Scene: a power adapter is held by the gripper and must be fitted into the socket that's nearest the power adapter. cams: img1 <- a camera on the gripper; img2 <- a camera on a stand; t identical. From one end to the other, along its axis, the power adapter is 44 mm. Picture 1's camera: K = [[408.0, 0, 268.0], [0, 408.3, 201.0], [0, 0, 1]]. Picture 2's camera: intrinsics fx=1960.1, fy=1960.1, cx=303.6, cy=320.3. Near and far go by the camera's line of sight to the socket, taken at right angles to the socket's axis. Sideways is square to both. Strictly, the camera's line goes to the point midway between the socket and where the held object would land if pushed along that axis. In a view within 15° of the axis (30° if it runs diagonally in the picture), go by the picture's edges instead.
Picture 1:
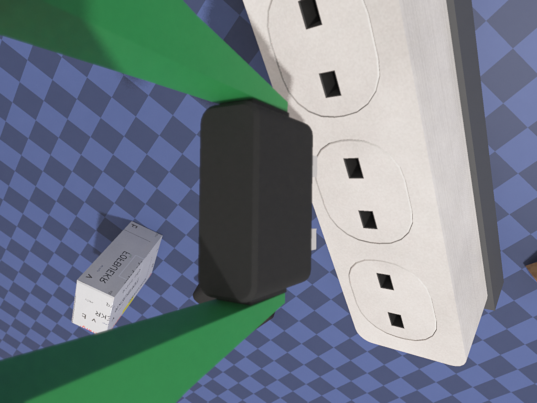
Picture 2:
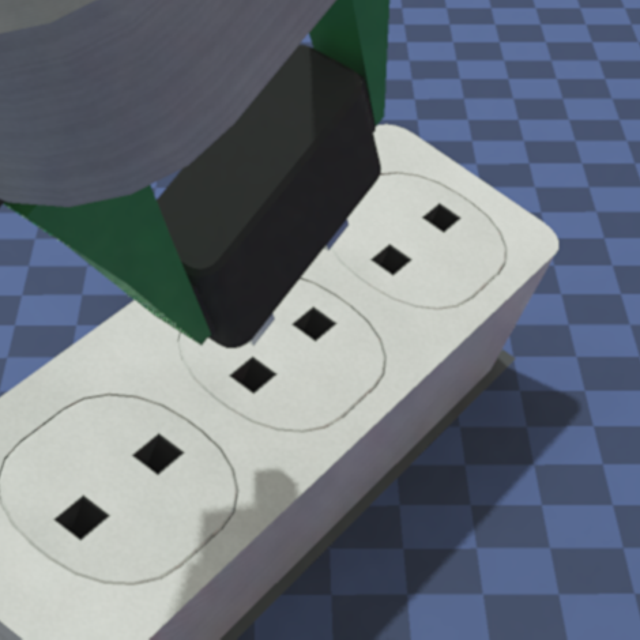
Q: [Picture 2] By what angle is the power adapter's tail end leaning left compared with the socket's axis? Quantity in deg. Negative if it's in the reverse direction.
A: 19
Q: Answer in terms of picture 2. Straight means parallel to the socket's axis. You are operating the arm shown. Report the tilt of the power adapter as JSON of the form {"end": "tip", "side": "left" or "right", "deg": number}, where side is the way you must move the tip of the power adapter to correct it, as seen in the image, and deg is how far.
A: {"end": "tip", "side": "left", "deg": 19}
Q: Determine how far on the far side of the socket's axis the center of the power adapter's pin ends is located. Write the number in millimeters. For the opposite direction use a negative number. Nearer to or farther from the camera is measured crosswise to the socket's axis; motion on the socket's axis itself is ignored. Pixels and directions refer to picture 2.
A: -14
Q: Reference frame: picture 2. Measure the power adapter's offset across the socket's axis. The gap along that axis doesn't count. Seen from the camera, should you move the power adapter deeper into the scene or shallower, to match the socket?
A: Deeper
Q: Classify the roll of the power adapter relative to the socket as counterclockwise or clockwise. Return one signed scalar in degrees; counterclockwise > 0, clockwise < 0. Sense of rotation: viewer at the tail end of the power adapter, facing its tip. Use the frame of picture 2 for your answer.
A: -1
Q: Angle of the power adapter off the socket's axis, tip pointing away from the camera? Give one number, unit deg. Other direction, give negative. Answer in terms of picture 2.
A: 30
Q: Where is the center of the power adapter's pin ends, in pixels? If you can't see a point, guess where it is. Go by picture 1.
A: [311, 202]
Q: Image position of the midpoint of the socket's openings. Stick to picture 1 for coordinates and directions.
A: [360, 194]
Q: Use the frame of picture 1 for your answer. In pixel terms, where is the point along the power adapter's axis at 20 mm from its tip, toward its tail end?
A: [279, 202]
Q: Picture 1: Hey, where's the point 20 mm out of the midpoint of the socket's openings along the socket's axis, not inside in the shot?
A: [335, 227]
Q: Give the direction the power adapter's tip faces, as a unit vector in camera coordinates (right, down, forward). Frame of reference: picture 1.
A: [0.52, 0.01, 0.85]
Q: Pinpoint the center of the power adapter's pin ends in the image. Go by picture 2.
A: [293, 280]
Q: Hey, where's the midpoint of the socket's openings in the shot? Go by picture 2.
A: [284, 348]
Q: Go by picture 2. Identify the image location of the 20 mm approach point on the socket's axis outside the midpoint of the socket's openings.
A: [318, 273]
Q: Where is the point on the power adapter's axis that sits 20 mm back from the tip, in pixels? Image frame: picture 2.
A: [274, 226]
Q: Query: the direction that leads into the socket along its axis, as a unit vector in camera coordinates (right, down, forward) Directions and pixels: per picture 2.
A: [-0.32, 0.70, 0.64]
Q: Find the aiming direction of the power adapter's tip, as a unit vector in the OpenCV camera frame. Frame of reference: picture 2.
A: [0.15, 0.43, 0.89]
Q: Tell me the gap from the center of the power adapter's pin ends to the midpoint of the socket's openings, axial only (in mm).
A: 27
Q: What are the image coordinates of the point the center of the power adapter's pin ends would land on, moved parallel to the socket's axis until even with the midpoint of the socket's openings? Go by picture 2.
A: [247, 384]
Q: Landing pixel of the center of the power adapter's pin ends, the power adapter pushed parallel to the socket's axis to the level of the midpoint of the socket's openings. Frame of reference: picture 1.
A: [349, 161]
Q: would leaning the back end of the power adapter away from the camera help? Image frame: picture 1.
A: yes
